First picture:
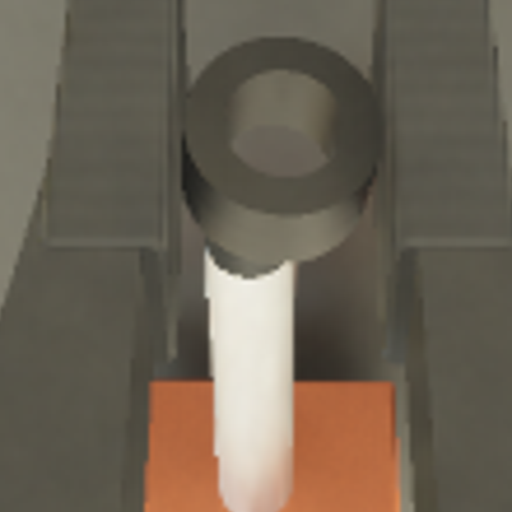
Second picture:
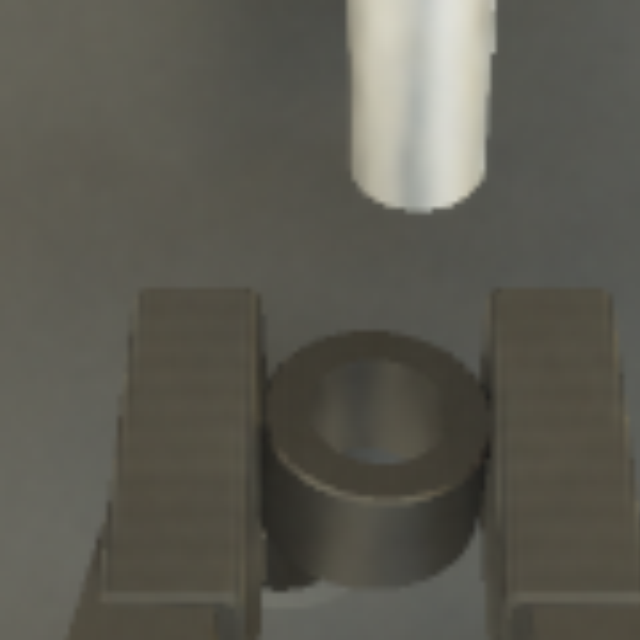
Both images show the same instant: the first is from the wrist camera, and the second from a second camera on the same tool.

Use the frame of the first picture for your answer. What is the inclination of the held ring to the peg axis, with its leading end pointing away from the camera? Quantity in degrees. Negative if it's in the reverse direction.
6
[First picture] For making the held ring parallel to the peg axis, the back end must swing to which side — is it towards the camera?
No
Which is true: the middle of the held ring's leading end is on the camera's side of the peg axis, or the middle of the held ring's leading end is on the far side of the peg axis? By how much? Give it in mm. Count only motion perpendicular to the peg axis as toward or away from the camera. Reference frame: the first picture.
Camera's side, 5.4 mm
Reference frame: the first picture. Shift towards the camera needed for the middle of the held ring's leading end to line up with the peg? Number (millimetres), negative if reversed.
-5.4
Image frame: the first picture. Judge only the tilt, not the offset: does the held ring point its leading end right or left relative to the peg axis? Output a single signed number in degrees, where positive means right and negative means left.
-4
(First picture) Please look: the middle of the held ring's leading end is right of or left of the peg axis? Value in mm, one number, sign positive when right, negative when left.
2.2
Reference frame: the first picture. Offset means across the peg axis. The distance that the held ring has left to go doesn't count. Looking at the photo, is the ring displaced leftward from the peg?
No
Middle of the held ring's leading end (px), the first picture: (274, 175)
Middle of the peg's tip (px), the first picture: (250, 237)
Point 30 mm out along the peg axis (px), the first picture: (245, 36)
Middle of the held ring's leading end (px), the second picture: (378, 410)
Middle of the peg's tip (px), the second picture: (417, 160)
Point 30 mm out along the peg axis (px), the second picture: (409, 447)
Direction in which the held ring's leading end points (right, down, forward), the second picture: [0.08, -0.79, -0.60]
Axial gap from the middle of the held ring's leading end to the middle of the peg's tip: 18.4 mm
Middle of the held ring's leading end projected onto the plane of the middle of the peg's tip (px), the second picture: (379, 224)
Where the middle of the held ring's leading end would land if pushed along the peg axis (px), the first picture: (275, 289)
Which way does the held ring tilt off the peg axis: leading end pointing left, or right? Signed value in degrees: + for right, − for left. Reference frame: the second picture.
4
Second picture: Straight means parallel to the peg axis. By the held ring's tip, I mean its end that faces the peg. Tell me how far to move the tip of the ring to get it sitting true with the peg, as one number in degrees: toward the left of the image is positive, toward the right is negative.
4°
